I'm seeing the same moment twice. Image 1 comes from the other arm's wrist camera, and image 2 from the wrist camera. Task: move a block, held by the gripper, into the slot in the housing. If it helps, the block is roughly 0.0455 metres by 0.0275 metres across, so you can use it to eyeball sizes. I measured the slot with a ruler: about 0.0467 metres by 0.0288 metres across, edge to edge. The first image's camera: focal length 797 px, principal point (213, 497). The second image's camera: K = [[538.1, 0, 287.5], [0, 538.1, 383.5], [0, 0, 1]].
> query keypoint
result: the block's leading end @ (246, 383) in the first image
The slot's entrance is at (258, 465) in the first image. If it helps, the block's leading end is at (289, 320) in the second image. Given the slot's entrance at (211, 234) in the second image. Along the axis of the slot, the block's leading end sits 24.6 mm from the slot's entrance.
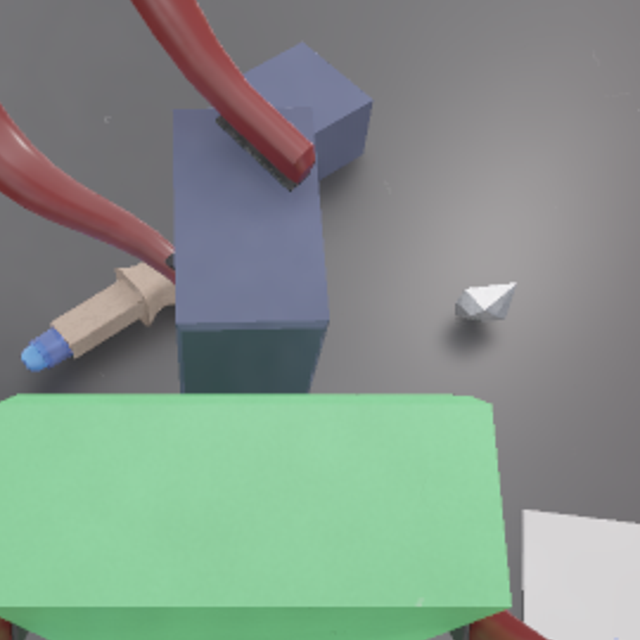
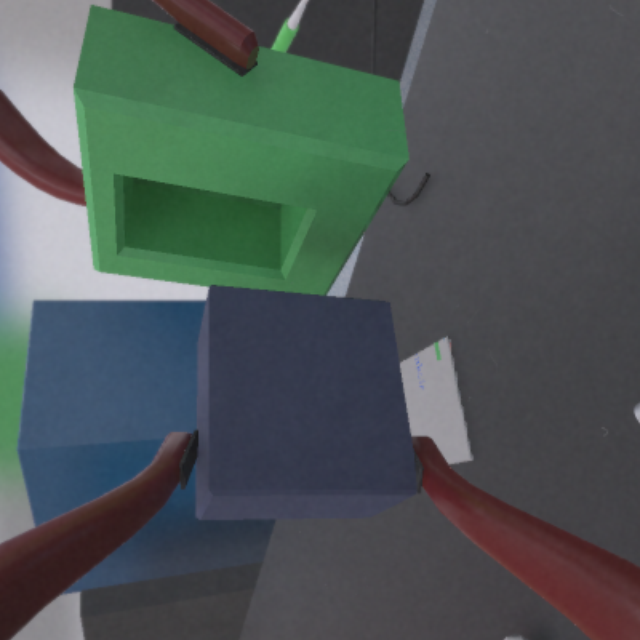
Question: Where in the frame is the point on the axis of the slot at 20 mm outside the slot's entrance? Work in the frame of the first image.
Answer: (257, 358)
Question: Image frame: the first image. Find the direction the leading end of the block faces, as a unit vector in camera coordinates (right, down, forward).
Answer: [0.03, 0.95, -0.31]
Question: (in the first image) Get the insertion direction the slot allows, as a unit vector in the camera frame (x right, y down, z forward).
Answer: [0.00, 0.96, -0.27]
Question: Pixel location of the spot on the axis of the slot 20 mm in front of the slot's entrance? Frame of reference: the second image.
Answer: (207, 296)
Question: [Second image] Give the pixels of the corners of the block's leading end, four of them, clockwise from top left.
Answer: (212, 284), (384, 300), (349, 348), (201, 337)
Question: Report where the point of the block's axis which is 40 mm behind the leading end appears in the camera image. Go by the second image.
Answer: (299, 466)
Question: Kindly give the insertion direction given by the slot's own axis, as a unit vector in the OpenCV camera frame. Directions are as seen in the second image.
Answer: [-0.01, -0.92, 0.39]
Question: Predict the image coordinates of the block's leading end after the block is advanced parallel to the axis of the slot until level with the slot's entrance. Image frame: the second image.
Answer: (288, 244)
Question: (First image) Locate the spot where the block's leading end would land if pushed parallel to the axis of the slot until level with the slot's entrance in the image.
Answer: (248, 499)
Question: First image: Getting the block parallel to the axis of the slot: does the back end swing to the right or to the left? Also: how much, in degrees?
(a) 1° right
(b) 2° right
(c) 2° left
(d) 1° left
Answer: b
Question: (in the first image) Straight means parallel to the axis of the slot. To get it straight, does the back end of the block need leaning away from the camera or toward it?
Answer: Toward the camera
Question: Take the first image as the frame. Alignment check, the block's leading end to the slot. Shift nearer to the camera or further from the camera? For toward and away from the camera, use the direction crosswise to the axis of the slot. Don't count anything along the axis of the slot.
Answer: Nearer
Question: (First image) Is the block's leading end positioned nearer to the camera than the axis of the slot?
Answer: No
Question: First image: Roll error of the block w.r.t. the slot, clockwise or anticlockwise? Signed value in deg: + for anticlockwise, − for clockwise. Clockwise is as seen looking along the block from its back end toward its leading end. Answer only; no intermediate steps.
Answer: +1
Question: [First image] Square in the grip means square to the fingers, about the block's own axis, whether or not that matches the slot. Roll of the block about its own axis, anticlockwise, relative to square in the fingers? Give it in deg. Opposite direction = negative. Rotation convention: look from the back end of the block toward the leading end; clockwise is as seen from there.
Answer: -14
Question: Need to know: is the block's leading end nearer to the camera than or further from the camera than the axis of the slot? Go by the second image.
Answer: Further
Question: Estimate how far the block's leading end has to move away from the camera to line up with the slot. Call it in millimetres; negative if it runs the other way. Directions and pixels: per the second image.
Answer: -2.9
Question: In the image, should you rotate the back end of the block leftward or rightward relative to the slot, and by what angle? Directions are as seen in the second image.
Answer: Leftward, 3°
